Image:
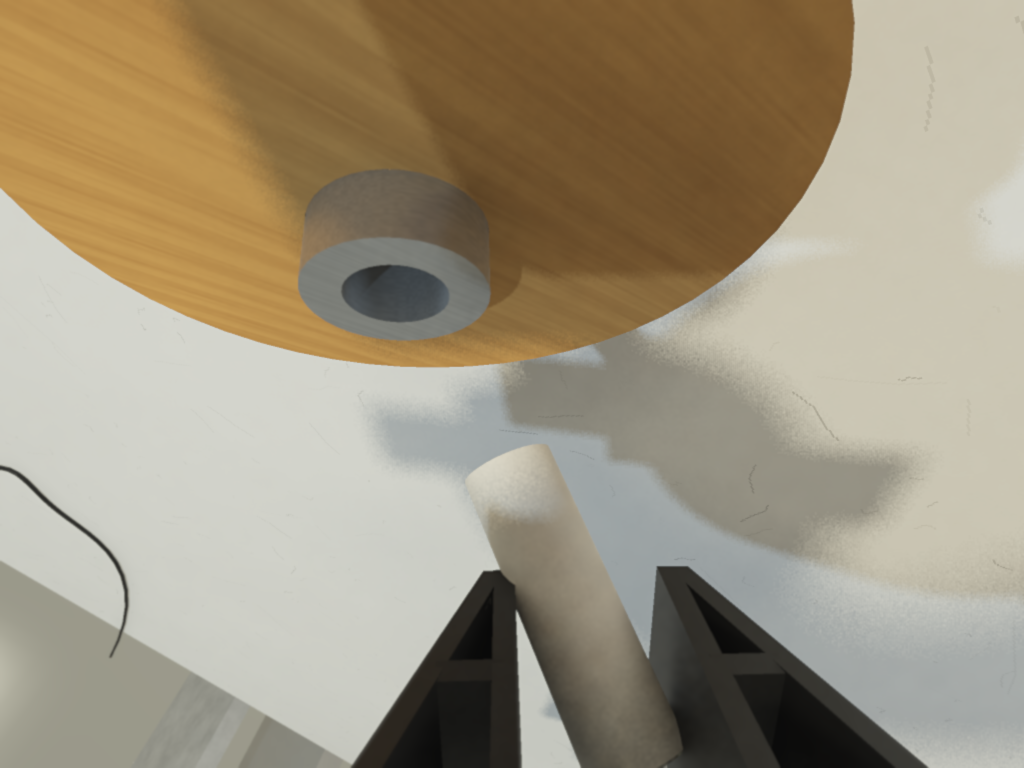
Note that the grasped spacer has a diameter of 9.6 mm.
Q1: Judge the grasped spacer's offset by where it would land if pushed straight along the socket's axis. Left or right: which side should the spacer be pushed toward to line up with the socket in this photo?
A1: left

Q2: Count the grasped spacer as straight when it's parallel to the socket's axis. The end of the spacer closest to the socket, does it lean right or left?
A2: It leans left.

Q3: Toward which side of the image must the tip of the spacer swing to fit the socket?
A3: Right

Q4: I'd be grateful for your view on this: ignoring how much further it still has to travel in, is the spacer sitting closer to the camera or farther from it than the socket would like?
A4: farther
